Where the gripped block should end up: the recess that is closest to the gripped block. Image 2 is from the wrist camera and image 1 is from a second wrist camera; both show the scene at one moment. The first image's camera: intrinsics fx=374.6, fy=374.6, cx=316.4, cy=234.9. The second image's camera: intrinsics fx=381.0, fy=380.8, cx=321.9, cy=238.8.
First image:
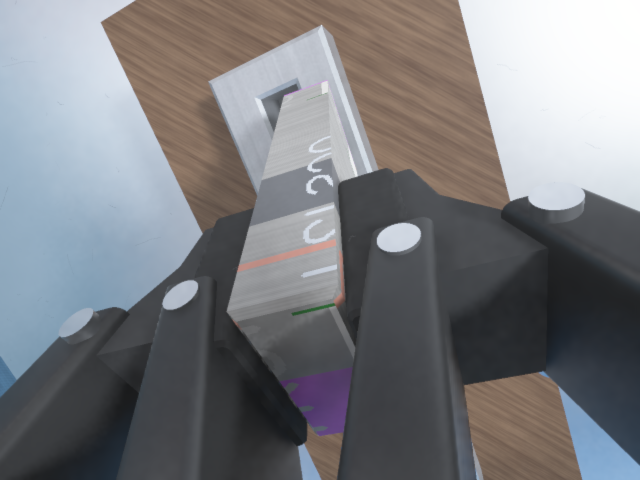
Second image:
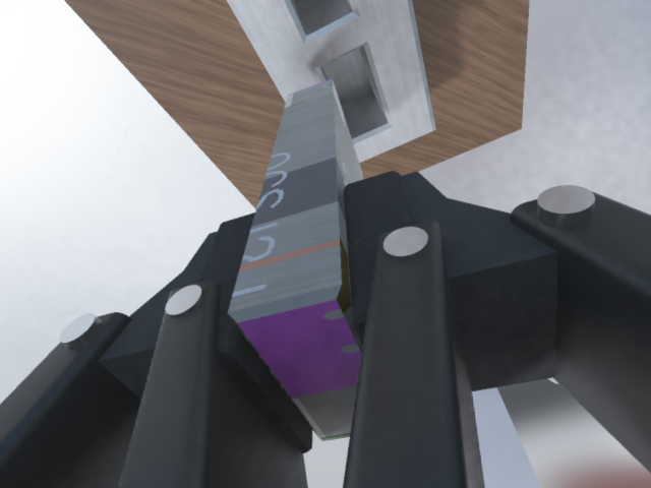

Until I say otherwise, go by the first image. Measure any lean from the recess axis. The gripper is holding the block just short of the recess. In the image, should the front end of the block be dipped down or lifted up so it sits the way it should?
down
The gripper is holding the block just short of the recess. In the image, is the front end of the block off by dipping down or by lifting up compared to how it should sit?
up
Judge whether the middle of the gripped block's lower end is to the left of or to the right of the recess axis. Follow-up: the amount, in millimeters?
Right, 11.8 mm
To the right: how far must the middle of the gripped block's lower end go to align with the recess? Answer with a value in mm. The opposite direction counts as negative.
-11.8
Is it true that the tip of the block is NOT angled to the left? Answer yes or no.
no
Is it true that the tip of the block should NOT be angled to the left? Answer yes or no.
yes
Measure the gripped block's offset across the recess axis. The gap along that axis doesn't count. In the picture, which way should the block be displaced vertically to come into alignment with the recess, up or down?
Down
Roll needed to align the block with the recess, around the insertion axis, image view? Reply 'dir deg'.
ccw 4
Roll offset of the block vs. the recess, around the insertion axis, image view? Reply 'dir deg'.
cw 4
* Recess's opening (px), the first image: [294, 135]
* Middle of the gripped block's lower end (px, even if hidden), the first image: [322, 134]
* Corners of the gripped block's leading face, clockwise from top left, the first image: [288, 96], [325, 83], [352, 168], [320, 178]
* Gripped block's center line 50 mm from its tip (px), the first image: [323, 241]
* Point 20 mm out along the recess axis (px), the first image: [274, 141]
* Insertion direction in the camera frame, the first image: [0.21, -0.33, 0.92]
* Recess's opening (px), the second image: [358, 99]
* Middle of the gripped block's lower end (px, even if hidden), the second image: [327, 134]
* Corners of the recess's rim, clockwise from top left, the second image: [320, 69], [364, 47], [389, 125], [352, 141]
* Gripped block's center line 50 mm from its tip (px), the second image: [327, 243]
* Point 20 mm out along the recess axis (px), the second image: [376, 143]
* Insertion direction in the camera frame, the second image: [-0.19, -0.79, 0.58]
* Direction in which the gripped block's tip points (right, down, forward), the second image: [0.01, -0.60, 0.80]
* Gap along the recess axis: 12.3 mm
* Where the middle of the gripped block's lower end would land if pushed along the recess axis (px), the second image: [319, 108]
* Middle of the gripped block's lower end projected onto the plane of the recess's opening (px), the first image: [330, 131]
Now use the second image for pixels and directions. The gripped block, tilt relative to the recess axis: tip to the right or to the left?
Right
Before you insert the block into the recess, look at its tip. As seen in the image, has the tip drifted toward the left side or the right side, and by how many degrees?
The right side, 5 degrees
